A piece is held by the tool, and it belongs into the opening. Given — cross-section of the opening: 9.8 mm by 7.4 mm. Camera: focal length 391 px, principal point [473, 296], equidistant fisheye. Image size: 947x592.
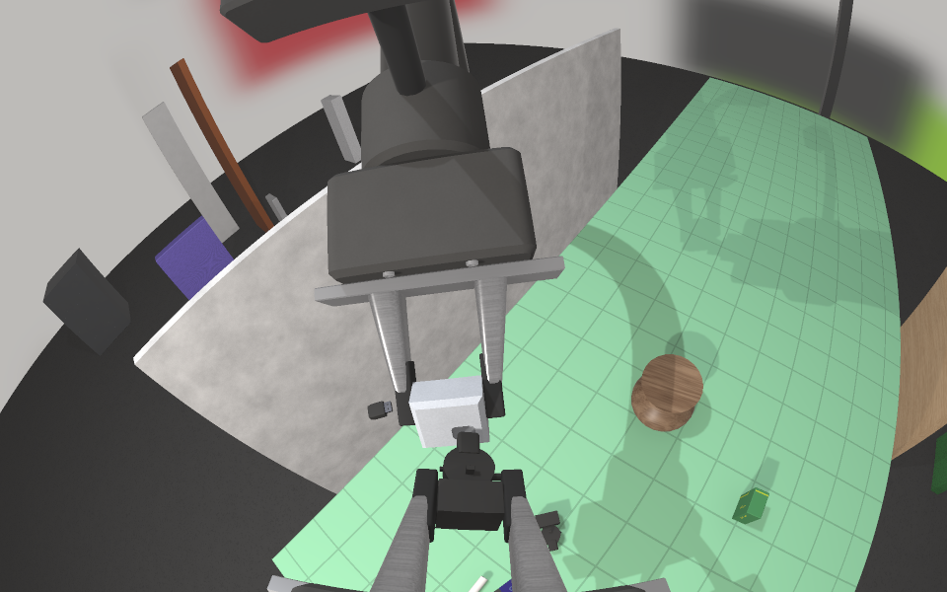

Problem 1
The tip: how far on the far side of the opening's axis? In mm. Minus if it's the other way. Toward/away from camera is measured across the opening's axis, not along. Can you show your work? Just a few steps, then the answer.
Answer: Tip at [468, 436], opening at [463, 432]
Gap along the axis ≈ 1.9 mm
Pushed straight in, it lands at [468, 433]
Its miss has a component of 0.9 px farther from the camera
Scale that way ≈ 1.69 px/mm
Offset = 0.9 / 1.69 = 0.5 mm
=> 0.5

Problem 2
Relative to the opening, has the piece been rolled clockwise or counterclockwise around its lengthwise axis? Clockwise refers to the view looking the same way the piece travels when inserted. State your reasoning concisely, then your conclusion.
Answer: Across its tip, its midline runs from [457, 436] to [478, 437]
Matched to the opening, that would run from [457, 437] to [478, 435]
So it's rolled about 15° clockwise
=> Clockwise

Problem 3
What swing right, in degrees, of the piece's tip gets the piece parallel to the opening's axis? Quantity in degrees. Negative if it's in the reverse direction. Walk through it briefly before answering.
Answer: Tip at [468, 436]
30 mm back along its center line: [468, 499]
If it were straight, that would be at [468, 494]
The difference has a component of 0.8 px right
At about 2.8 px/mm, that's 0.8 / 2.8 = 0.3 mm
Its rear end leans asin(0.3 / 30) = 1° that way, so its tip points left
=> 1

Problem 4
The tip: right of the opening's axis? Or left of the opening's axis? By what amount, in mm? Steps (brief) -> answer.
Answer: Tip at [468, 436], opening at [463, 432]
Gap along the axis ≈ 1.9 mm
Pushed straight in, it lands at [468, 433]
Its miss has a component of 4.2 px right
Scale that way ≈ 2.41 px/mm
Offset = 4.2 / 2.41 = 1.7 mm
=> 1.7 mm right

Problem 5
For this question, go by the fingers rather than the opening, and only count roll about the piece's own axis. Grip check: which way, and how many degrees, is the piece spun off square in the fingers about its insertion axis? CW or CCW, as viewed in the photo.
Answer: CW 7°

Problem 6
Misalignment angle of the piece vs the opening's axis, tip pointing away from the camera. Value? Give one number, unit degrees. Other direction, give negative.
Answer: -7

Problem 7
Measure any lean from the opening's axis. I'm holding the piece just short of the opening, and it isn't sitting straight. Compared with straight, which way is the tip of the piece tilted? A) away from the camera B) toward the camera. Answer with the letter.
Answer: B

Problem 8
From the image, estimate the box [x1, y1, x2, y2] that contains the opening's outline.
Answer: [450, 425, 476, 439]

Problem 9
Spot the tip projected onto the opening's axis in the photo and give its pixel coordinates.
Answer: [463, 435]
